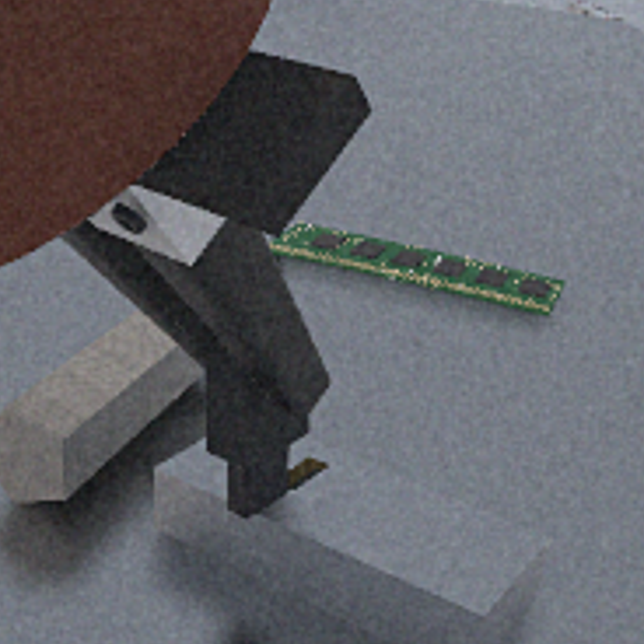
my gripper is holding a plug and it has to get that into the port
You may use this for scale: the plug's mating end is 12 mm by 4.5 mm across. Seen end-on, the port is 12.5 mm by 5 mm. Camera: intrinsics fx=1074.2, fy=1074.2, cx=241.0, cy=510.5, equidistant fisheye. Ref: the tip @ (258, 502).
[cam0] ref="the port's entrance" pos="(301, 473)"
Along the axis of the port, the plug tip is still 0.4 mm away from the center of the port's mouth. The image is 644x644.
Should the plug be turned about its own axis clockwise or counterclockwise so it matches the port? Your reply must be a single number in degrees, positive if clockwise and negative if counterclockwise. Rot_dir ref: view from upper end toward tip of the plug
-4
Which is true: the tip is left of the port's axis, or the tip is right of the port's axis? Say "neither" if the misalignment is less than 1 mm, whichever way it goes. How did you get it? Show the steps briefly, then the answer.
Tip at (258, 502), port at (301, 473)
Gap along the axis ≈ 0.4 mm
Pushed straight in, it lands at (258, 504)
Its miss has a component of 39.9 px left
Scale that way ≈ 5.44 px/mm
Offset = 39.9 / 5.44 = 7.3 mm
Answer: left
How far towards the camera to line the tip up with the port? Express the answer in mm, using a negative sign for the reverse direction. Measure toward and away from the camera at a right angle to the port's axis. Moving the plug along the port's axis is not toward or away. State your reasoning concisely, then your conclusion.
Tip at (258, 502), port at (301, 473)
Gap along the axis ≈ 0.4 mm
Pushed straight in, it lands at (258, 504)
Its miss has a component of 34.3 px towards the camera
Scale that way ≈ 2.88 px/mm
Offset = 34.3 / 2.88 = 11.9 mm
Answer: -11.9
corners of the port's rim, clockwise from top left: (271, 482), (308, 456), (330, 465), (294, 491)
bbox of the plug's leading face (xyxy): [227, 485, 289, 520]
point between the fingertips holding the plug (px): (267, 375)
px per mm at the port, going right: 5.3
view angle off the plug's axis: 59°
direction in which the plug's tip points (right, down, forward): [0.00, 0.85, 0.52]
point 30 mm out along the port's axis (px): (315, 327)
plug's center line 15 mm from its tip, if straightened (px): (264, 429)
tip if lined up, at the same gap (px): (301, 472)
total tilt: 4°
